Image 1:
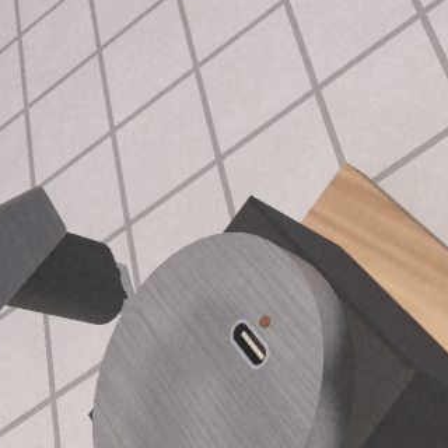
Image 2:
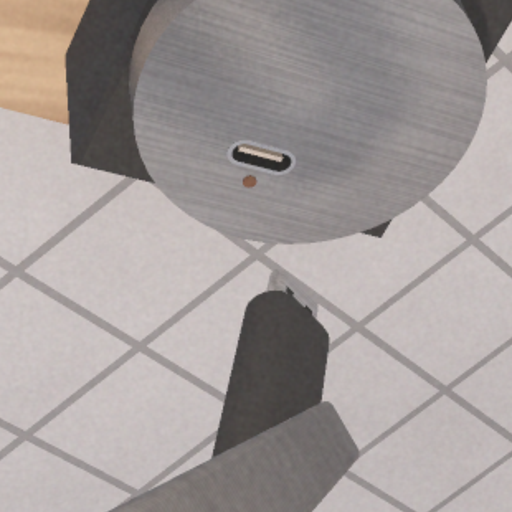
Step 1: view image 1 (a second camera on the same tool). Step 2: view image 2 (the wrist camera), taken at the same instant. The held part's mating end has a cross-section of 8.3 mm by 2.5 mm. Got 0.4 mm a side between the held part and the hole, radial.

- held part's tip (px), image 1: (126,290)
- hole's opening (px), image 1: (249,343)
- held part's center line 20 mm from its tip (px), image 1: (47,269)
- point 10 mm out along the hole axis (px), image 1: (209,326)
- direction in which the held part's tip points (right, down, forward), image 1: [0.48, 0.38, 0.79]
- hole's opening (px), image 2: (261,157)
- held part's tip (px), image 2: (294,290)
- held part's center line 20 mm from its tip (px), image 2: (275,393)
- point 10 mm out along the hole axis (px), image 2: (271,200)
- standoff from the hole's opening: 28.9 mm
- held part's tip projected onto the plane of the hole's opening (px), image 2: (262,156)
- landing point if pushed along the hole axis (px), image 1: (248,344)
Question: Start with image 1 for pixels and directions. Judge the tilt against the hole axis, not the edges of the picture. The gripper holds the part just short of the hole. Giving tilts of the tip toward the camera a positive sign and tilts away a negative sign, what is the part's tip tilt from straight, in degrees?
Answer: -16°
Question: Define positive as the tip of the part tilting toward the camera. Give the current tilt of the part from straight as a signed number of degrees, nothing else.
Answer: -16
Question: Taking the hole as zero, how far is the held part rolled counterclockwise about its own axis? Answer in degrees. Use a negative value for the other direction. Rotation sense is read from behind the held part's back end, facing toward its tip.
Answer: -25
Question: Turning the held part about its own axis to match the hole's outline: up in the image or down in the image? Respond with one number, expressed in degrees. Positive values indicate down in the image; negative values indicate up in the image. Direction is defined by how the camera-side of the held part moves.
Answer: -25
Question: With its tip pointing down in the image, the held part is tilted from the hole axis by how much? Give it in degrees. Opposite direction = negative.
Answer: -5
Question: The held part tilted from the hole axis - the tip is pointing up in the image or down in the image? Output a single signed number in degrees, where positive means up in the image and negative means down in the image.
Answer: 5
